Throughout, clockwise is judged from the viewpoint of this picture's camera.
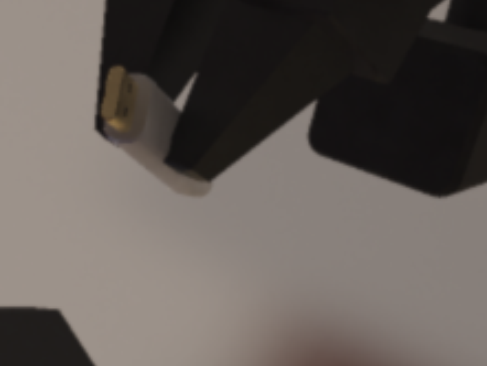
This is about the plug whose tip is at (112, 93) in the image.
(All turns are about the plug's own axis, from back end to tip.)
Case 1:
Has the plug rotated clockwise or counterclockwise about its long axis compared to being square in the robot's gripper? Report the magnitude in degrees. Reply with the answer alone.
Counterclockwise, 20°
